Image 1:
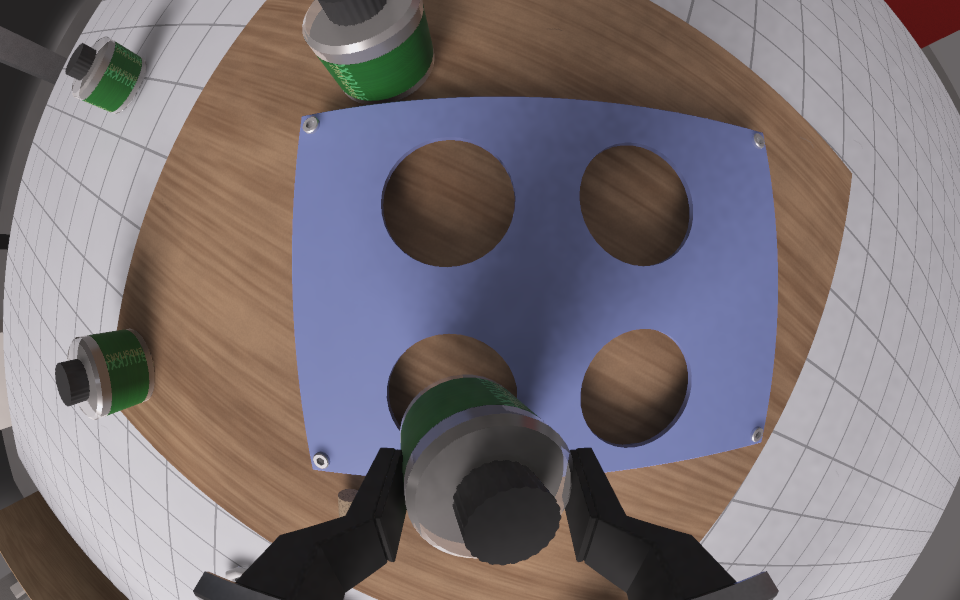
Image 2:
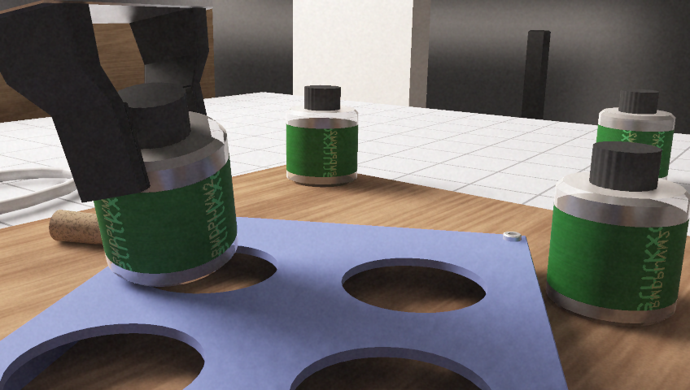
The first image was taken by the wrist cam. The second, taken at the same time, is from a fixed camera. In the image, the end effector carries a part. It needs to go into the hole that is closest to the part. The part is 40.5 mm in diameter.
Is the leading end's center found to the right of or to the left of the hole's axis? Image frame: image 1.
right
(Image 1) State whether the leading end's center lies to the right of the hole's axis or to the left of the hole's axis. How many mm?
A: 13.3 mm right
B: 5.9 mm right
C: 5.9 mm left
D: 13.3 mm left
B
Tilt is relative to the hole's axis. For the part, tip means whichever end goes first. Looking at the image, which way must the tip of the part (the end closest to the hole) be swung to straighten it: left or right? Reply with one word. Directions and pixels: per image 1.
right
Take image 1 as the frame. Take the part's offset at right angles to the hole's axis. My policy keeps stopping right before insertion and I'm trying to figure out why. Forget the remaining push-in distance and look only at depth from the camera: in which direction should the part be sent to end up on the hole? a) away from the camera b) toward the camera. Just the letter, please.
b
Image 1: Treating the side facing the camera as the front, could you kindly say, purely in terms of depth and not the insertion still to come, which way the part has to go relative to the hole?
Toward the front
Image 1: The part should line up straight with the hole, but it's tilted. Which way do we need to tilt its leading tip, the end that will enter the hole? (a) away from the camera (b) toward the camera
b
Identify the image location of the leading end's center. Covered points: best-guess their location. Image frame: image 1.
[462, 432]
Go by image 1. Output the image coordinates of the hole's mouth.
[451, 399]
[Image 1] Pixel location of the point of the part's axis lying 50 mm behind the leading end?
[509, 521]
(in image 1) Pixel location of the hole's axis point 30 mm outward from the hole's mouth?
[440, 435]
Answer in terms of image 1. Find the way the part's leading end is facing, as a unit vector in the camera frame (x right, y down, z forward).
[-0.25, -0.04, 0.97]
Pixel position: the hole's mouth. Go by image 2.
[208, 266]
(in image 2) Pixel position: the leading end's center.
[174, 252]
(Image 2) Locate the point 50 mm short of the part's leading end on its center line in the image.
[150, 103]
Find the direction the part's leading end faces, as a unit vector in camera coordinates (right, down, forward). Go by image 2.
[0.01, 0.87, 0.48]
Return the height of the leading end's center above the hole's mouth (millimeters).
5.5 mm
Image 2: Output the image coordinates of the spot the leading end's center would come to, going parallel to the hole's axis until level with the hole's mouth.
[175, 268]
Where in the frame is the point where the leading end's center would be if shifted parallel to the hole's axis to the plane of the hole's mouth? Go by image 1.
[463, 426]
